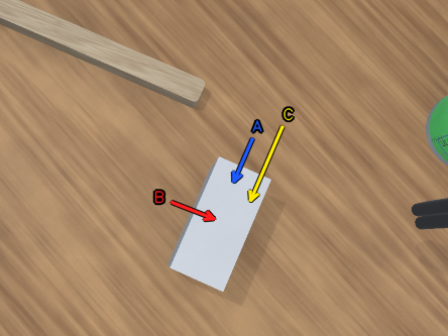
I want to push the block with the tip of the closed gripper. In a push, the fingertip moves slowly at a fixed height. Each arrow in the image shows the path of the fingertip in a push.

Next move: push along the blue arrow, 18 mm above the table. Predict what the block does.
It slides along with almost no turn.

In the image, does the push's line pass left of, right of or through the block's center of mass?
Through it

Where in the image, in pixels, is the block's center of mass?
[215, 224]

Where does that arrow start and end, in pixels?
From [252, 139] to [234, 181]
